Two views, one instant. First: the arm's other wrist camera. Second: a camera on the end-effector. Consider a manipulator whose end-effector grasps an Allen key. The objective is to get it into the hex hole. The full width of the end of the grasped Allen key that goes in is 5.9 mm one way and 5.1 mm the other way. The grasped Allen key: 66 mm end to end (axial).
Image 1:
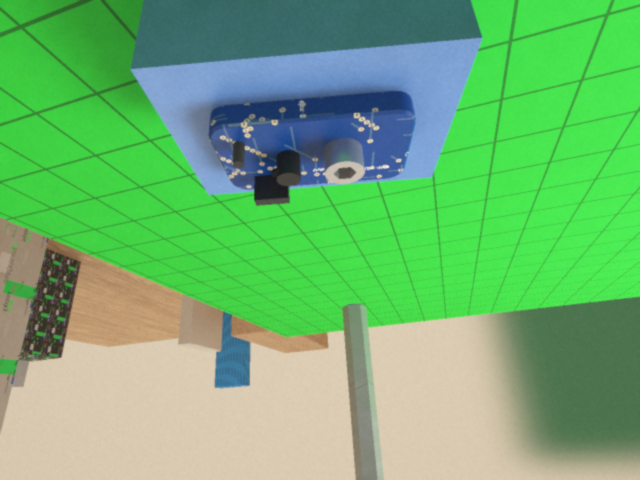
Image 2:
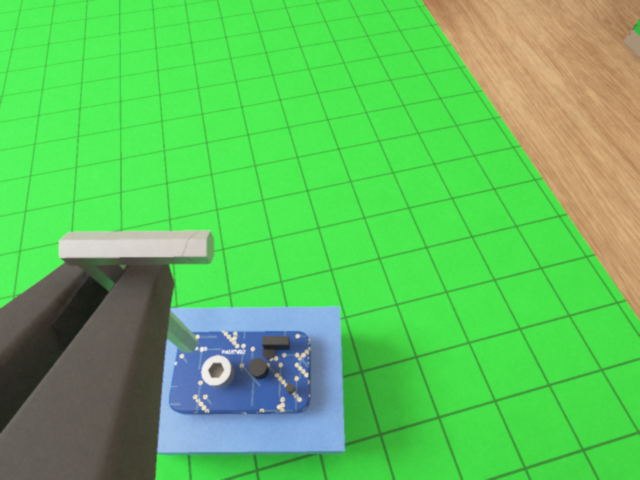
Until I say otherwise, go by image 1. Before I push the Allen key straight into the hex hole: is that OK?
No. Move the Allen key 1 mm to the right. Then slide it straight in.
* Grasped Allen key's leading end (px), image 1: [353, 305]
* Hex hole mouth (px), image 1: [344, 173]
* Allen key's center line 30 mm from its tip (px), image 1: [366, 440]
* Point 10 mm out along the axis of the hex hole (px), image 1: [347, 203]
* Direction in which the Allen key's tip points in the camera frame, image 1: [-0.06, -0.91, 0.41]
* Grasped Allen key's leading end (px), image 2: [189, 344]
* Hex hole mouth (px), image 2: [216, 370]
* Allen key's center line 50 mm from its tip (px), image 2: [118, 278]
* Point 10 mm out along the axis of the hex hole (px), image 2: [209, 364]
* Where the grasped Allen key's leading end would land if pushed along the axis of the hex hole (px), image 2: [218, 370]
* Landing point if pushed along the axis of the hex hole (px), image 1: [341, 173]

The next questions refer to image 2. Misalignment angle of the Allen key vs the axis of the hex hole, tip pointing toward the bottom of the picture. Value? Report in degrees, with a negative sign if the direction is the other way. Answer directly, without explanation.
0
